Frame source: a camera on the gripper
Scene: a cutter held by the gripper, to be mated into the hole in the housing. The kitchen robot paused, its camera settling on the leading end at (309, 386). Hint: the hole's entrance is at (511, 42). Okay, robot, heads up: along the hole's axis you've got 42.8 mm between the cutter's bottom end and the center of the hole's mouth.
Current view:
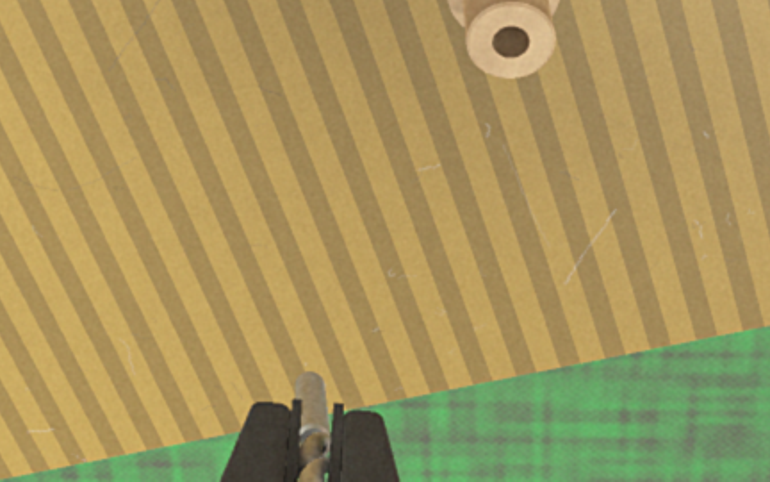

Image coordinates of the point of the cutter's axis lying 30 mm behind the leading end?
(314, 466)

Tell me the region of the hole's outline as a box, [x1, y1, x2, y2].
[492, 25, 529, 58]

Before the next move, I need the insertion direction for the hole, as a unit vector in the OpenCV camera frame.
[0.08, -0.44, 0.90]

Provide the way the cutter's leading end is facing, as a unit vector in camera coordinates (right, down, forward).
[0.02, 0.10, 0.99]

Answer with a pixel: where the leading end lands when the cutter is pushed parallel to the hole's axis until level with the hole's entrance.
(328, 154)

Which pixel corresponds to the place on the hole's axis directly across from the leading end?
(542, 258)

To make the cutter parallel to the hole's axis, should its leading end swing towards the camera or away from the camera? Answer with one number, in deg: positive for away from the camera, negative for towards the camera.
-31

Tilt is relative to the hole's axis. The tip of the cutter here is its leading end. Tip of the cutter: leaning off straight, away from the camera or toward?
Away

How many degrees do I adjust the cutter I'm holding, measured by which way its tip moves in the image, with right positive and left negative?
5°

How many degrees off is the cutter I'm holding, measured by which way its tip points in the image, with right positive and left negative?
-5°

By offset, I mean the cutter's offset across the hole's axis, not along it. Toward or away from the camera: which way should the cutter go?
Toward the camera

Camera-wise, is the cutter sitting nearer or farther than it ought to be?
farther

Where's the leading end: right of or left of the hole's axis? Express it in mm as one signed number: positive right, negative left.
-24.2

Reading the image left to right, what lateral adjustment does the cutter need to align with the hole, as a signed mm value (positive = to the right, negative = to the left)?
+24.2 mm

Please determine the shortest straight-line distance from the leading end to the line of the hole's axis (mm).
29.7 mm
